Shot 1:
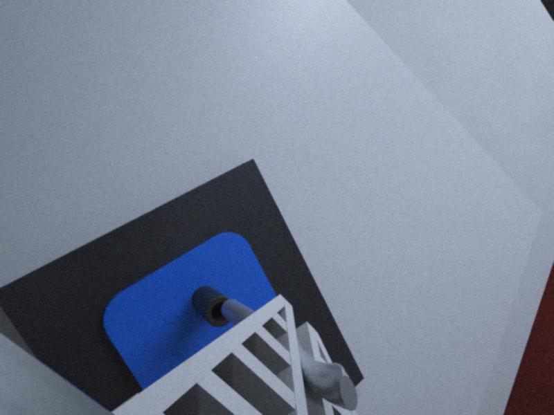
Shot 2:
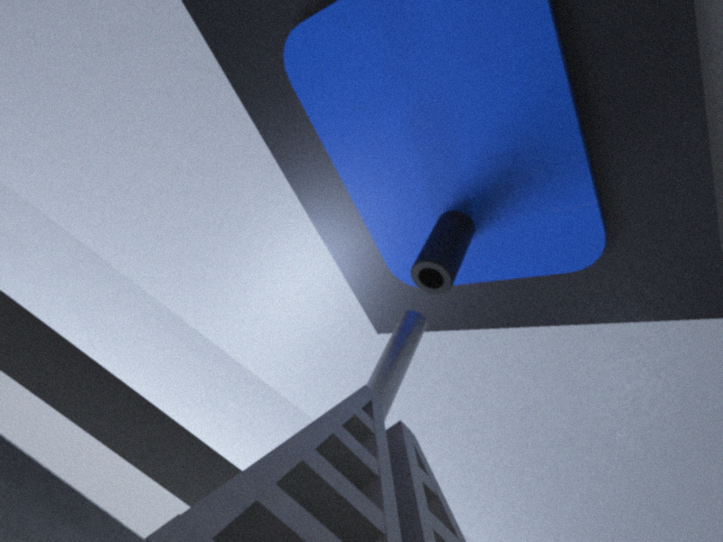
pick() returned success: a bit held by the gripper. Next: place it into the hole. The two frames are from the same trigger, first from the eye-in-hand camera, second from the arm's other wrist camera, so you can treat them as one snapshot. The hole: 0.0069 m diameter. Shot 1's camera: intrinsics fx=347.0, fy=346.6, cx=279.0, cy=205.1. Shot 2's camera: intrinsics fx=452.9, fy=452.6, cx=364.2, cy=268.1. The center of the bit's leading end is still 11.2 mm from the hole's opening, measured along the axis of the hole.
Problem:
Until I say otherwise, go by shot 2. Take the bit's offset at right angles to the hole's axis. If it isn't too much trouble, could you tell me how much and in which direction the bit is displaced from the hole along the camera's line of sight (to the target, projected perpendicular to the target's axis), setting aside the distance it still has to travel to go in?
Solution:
3.6 mm away from the camera

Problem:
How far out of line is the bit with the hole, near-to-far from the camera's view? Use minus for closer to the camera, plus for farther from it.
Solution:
+3.6 mm

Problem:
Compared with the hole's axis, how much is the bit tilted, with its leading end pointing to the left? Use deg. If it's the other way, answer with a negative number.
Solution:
0
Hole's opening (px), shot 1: [220, 311]
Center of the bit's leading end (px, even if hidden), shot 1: [230, 308]
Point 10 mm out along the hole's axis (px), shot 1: [229, 318]
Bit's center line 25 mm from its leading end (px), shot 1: [258, 329]
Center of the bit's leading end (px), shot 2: [415, 318]
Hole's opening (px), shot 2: [430, 278]
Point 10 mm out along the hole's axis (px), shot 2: [418, 304]
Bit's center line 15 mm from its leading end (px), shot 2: [392, 365]
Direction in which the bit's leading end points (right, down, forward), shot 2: [0.40, -0.61, 0.68]
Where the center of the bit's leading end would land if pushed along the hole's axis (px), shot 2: [429, 288]
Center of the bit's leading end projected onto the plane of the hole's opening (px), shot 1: [220, 301]

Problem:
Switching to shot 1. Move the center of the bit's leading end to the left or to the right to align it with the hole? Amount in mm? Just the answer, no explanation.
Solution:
0.0 mm
